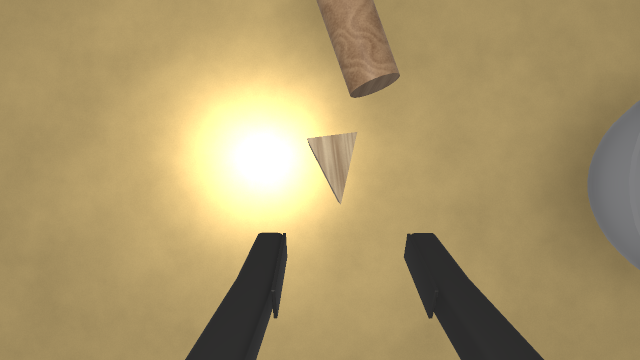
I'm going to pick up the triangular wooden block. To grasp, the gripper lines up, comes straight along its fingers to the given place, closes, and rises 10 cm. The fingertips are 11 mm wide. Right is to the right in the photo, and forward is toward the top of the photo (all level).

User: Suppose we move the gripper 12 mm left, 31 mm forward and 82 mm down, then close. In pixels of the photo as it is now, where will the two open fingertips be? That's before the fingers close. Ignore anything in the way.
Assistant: (284, 173) and (351, 173)

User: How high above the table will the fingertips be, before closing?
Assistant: 24 mm

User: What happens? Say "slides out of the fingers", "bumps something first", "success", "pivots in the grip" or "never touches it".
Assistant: success
